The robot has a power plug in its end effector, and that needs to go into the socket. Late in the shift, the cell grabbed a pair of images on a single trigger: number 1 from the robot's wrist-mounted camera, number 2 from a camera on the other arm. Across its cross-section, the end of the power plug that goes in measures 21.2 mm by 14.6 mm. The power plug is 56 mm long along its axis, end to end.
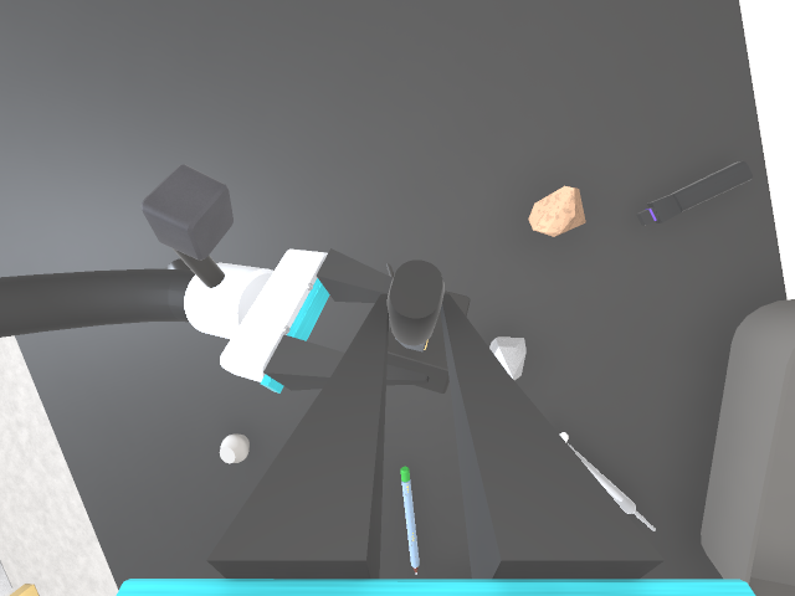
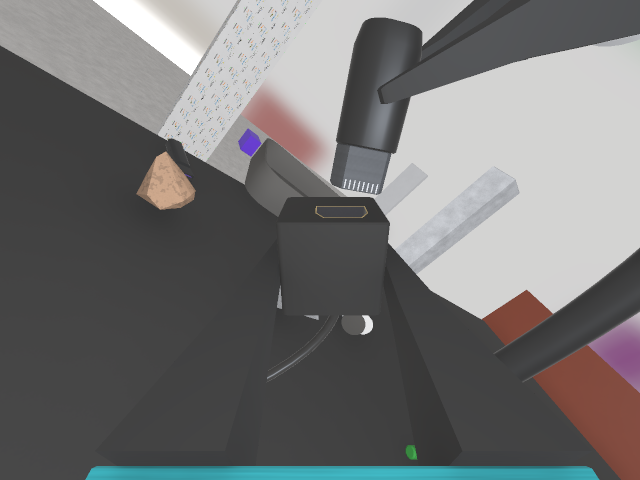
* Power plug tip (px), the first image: (413, 328)
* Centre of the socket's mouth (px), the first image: (416, 326)
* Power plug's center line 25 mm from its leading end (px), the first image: (414, 313)
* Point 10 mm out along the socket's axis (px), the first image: (416, 318)
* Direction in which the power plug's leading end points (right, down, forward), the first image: [0.01, 0.35, 0.94]
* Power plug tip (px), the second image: (356, 188)
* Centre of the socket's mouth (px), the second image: (341, 211)
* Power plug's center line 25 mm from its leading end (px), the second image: (370, 124)
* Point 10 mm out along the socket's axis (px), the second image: (342, 189)
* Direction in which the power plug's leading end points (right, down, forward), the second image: [-0.18, 0.93, 0.32]
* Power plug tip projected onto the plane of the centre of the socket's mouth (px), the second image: (354, 211)
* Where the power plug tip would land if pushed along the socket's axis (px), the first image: (413, 336)
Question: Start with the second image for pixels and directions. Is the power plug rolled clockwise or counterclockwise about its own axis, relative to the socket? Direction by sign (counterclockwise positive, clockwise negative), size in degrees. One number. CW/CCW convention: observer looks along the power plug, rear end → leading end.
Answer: 3
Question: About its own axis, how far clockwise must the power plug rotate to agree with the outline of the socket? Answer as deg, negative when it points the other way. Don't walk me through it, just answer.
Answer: 3
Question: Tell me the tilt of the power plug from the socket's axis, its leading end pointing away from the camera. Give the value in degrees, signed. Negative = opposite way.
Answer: -5
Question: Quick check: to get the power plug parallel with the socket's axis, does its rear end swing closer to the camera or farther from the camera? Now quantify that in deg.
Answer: 5° closer
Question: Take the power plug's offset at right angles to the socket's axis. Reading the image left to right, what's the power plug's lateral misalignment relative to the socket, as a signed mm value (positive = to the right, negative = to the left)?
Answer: +5.8 mm
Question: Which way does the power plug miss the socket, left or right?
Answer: right
